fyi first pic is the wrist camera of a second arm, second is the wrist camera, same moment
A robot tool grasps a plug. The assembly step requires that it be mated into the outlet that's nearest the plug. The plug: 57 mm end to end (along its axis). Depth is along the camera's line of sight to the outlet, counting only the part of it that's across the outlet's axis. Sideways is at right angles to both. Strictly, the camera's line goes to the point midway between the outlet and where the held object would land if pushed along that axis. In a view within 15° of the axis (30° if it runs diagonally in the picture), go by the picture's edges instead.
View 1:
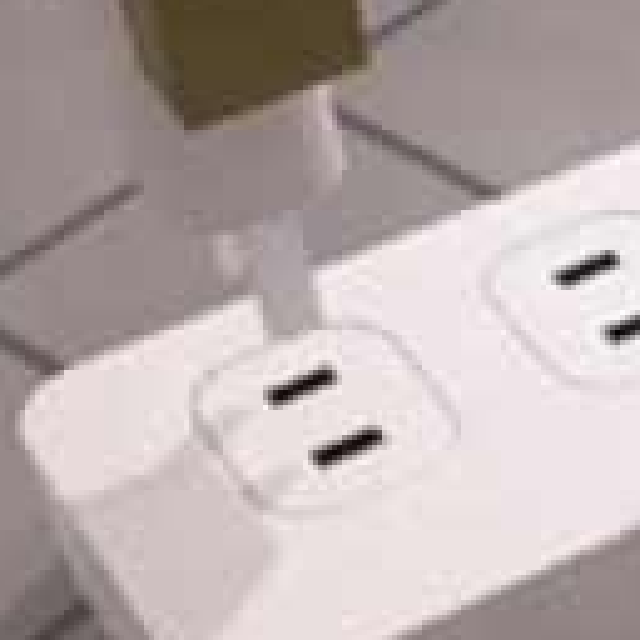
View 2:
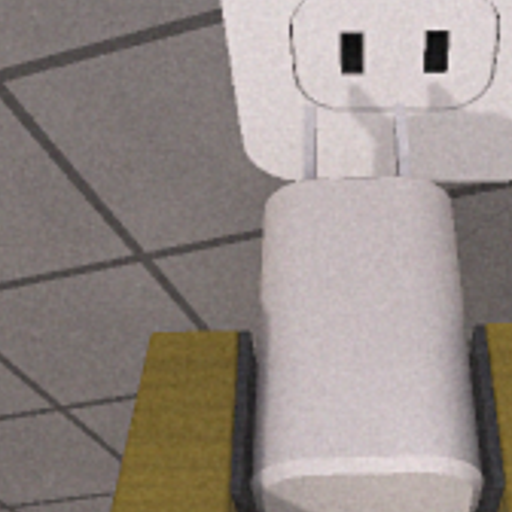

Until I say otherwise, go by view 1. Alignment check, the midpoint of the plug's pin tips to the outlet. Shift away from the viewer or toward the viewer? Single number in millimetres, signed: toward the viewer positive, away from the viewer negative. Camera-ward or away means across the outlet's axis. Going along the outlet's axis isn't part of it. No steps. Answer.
5.5

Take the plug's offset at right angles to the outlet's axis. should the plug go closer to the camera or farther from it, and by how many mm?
closer to the camera, 5.5 mm
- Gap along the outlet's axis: 13.0 mm
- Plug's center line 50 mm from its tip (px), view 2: [365, 447]

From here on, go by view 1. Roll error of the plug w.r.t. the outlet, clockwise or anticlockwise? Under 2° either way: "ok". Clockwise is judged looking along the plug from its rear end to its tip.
ok
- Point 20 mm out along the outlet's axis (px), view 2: [396, 150]
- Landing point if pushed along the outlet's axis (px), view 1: [298, 390]
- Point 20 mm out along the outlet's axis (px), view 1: [285, 275]
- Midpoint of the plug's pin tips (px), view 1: [273, 300]

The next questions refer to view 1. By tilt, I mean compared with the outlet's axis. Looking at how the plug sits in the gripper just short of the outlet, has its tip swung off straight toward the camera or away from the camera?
Its tip has swung 2.1° away from the camera.

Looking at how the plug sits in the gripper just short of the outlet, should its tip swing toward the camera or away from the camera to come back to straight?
Its tip should swing 2.1° toward the camera.
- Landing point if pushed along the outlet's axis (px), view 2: [355, 56]
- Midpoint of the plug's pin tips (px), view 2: [354, 117]

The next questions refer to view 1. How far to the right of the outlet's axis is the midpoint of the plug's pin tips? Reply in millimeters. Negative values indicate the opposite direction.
-2.0

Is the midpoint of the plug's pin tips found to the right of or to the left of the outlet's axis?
Left
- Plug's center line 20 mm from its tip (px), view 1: [230, 155]
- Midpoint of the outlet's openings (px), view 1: [324, 416]
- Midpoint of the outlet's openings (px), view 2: [394, 52]
